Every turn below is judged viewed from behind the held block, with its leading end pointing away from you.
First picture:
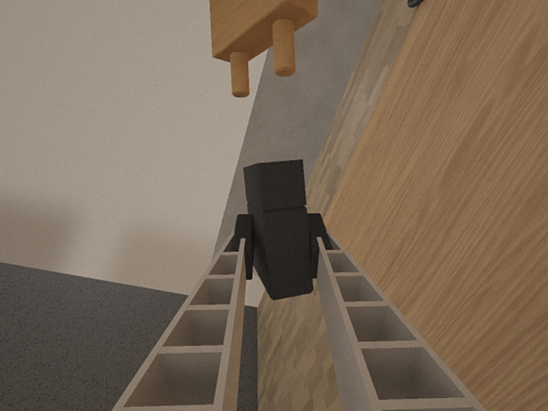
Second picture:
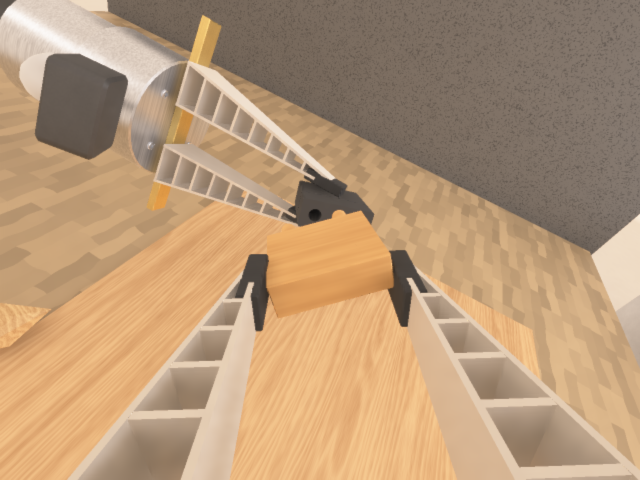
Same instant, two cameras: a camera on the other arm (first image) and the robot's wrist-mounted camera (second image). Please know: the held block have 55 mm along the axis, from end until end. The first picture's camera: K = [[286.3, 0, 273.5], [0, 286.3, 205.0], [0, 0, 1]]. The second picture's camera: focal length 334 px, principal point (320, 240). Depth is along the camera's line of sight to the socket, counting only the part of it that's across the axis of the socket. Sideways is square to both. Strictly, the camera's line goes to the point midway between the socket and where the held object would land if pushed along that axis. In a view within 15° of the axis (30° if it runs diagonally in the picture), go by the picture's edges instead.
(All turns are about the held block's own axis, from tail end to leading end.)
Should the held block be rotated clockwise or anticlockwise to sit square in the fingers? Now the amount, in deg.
12 degrees clockwise

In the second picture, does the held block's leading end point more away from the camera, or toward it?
Away

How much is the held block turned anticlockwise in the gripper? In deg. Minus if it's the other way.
12
